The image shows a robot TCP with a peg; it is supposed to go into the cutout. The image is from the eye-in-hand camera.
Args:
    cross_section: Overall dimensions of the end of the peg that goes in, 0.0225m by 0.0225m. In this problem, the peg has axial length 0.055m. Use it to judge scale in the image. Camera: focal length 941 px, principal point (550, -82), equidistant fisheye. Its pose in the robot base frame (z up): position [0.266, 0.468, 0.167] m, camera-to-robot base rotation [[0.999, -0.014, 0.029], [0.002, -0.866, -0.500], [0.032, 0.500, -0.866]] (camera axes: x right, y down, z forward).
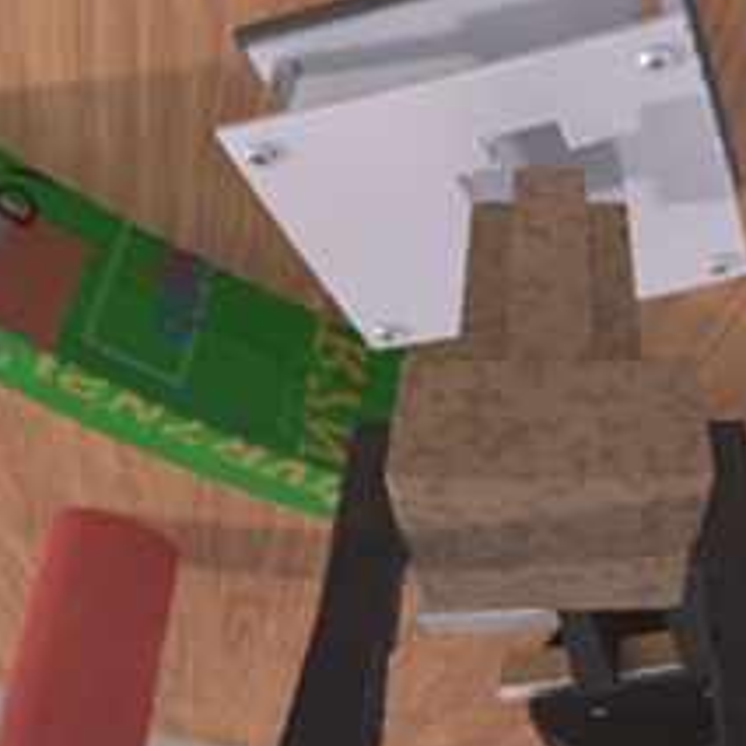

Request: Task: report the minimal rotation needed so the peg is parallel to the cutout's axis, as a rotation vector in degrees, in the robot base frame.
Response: [6, 2, 0]

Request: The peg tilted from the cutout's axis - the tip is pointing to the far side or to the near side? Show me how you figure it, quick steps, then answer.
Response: Tip at (549, 226)
50 mm back along its center line: (549, 524)
If it were straight, that would be at (563, 541)
The difference has a component of 15.7 px to the near side
At about 3.22 px/mm, that's 15.7 / 3.22 = 4.9 mm
Its back end leans asin(4.9 / 50) = 6° that way, so its tip points to the far side
Answer: Far side

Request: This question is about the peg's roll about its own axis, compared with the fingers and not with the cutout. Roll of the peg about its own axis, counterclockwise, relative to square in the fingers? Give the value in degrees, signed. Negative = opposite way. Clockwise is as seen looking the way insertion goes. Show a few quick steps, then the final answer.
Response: Across its tip, its midline runs from (473, 225) to (625, 225)
Square in the fingers, that would run from (473, 225) to (625, 225)
So it's rolled about 0°
Answer: 0

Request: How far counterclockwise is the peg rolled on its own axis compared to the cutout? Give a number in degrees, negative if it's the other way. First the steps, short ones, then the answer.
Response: Across its tip, its midline runs from (473, 225) to (625, 225)
Matched to the cutout, that would run from (477, 241) to (623, 209)
So it's rolled about 17° clockwise
Answer: -17

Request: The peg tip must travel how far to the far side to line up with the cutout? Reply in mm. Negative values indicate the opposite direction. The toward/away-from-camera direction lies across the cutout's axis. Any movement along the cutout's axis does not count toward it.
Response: 1.9

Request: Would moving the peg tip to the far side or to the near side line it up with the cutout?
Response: Far side

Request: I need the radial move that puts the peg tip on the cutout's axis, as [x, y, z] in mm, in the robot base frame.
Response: [-0.2, -1.9, 0.0]

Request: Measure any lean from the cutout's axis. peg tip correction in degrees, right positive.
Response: -2

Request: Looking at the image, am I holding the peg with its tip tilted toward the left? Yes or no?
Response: No

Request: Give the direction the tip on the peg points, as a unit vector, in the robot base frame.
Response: [0.03, -0.10, -0.99]

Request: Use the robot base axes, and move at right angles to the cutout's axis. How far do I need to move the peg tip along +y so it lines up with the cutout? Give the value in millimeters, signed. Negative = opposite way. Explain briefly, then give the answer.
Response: Move right ≈ -0.2 mm, along [1.00, 0.03, 0.00]
Move to the far side ≈ 1.9 mm, along [0.03, -1.00, 0.00]
y: -0.2 × 0.03 + 1.9 × -1.0 = -1.9 mm
Answer: -1.9
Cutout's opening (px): (546, 185)
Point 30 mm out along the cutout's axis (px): (552, 342)
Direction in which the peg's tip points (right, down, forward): [0.00, -0.41, 0.91]
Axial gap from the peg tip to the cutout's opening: 10.3 mm
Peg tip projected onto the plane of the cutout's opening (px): (547, 177)
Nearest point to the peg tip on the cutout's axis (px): (548, 234)
